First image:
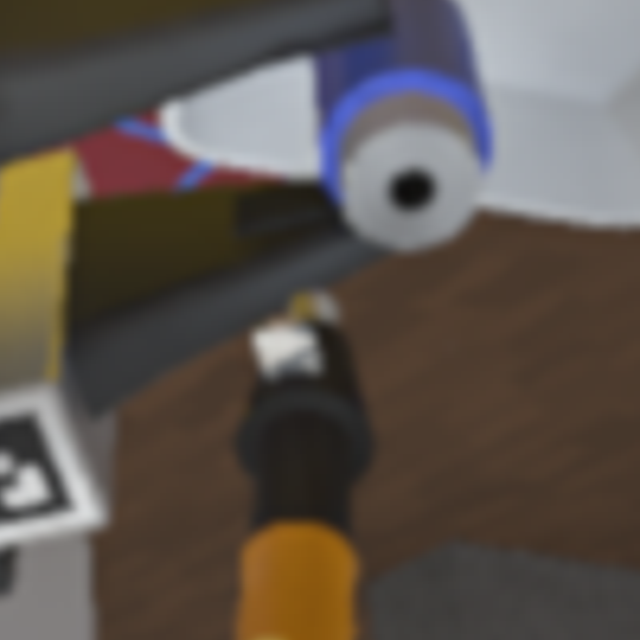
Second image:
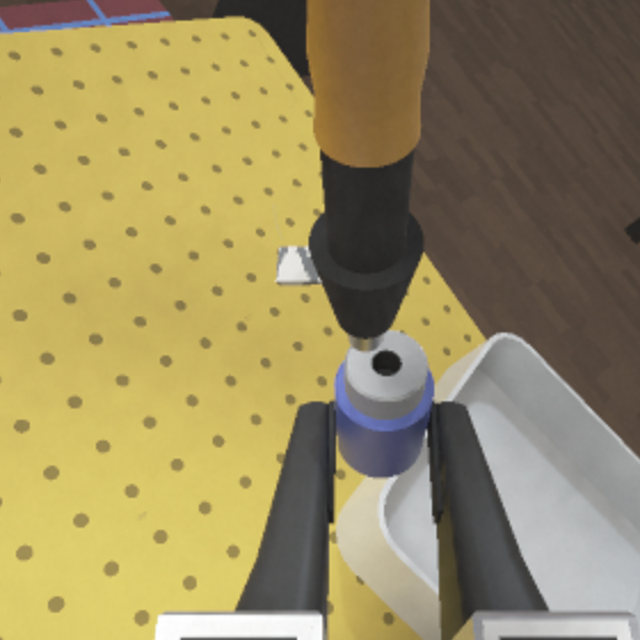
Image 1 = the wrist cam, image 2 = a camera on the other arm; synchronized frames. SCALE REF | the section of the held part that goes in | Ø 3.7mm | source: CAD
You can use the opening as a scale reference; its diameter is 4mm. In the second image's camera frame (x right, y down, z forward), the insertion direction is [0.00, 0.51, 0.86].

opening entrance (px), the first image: (412, 190)
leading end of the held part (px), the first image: (312, 311)
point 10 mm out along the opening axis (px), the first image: (422, 259)
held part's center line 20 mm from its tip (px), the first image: (302, 488)
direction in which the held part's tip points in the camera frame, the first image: [0.08, -0.71, 0.70]
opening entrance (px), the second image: (386, 363)
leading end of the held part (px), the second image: (365, 337)
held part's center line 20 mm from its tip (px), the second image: (366, 205)
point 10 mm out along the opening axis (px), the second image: (390, 320)
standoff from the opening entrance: 19 mm
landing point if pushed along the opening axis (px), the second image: (362, 418)
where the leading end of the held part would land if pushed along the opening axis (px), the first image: (302, 179)
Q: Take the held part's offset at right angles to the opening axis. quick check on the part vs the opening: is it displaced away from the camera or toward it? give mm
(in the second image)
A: toward the camera, 9 mm
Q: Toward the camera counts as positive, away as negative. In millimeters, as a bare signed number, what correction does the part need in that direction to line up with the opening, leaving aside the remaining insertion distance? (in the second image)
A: -9
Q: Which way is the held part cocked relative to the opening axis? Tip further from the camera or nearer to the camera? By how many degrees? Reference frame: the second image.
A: further, 4°
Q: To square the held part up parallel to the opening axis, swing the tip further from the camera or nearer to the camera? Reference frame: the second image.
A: nearer
